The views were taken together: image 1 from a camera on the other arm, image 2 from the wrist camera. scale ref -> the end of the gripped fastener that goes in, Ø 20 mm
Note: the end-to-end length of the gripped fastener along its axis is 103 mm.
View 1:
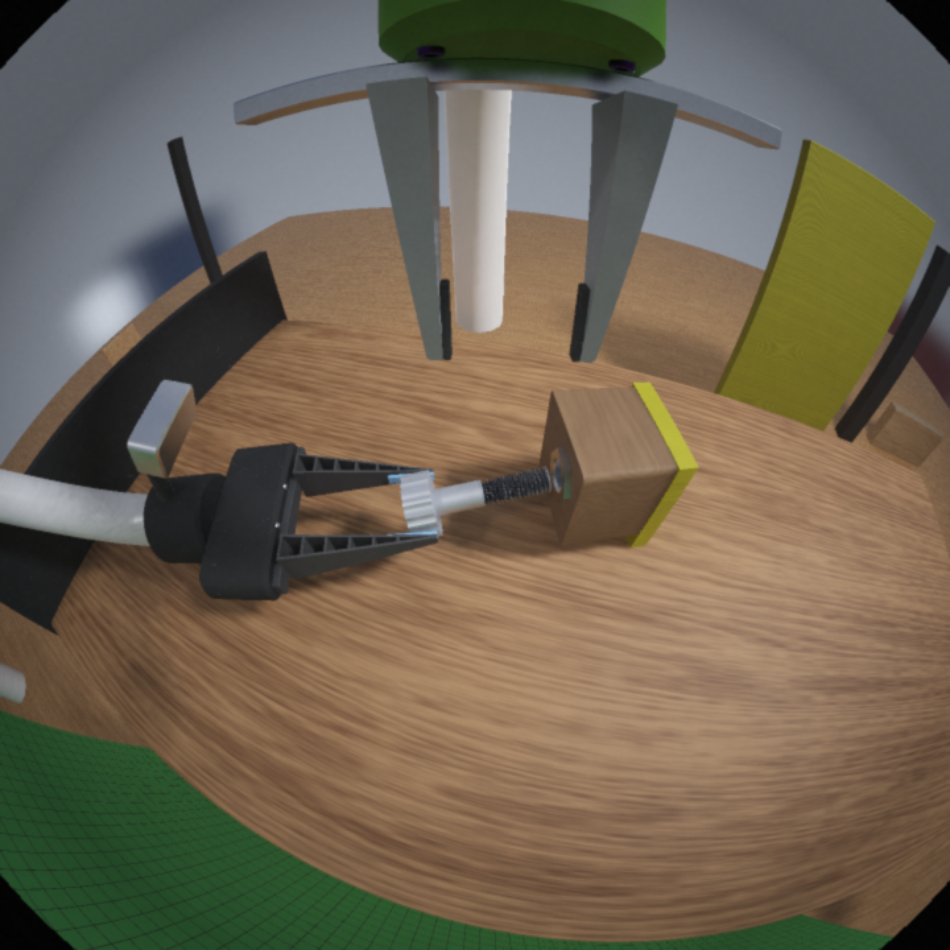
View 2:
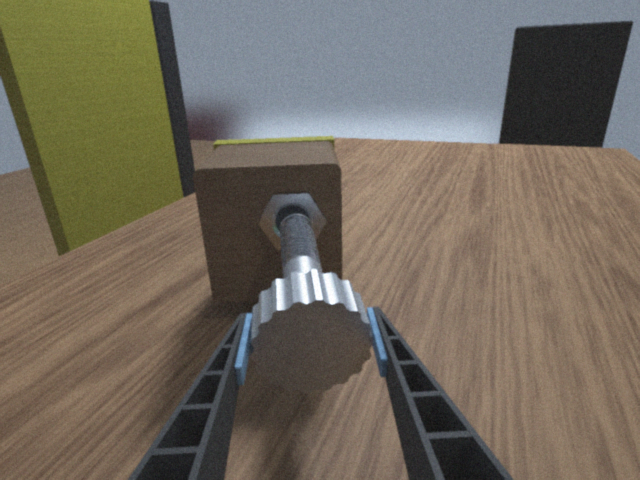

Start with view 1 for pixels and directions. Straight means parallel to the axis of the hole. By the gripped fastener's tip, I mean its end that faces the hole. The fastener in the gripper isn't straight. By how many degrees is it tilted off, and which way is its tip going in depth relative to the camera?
2°, tip toward the camera
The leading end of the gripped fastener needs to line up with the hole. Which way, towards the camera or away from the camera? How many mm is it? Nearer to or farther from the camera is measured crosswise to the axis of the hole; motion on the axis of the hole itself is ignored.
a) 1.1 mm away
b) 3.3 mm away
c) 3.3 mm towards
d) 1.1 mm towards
a
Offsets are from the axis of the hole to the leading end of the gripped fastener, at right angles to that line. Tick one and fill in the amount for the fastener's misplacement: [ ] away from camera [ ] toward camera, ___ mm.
Toward camera, 1.1 mm
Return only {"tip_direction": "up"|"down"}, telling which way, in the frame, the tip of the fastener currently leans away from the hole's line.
{"tip_direction": "up"}
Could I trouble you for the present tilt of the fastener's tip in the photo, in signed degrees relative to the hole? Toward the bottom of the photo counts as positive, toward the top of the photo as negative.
-6°
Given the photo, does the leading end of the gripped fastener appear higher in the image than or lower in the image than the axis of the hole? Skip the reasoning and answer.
Lower
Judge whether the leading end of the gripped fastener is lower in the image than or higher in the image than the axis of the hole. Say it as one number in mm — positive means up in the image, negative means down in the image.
-2.1
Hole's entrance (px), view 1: (557,475)
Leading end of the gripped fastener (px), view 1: (547,479)
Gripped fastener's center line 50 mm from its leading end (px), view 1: (480,493)
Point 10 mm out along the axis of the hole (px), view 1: (543,476)
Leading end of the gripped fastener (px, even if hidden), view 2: (296,227)
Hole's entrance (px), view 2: (292,222)
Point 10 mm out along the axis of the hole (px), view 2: (292,228)
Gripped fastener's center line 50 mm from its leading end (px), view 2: (302,273)
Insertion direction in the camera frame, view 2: [-0.04, -0.41, 0.91]
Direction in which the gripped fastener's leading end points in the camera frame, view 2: [-0.11, -0.48, 0.87]
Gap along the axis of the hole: 7.5 mm
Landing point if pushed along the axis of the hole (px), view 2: (296,222)
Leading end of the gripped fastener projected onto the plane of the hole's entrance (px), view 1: (557,478)
